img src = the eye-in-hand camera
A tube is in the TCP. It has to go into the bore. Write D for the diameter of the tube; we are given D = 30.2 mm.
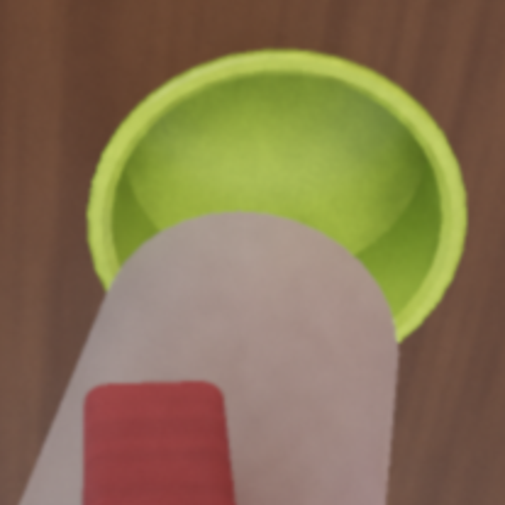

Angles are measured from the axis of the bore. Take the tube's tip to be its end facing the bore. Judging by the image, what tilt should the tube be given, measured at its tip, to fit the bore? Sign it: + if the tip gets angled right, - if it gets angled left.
-6°

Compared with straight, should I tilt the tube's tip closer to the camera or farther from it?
Closer to the camera.

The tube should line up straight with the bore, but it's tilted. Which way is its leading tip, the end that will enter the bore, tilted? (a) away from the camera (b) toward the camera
a

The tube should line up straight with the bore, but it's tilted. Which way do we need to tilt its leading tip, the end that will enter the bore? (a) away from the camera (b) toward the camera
b

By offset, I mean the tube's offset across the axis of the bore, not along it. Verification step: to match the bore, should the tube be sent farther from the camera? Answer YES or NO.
NO

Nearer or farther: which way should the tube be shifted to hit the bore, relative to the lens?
Nearer

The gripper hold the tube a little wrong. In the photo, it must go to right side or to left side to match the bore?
Right side

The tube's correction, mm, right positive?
3.0 mm

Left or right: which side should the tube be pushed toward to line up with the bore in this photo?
right
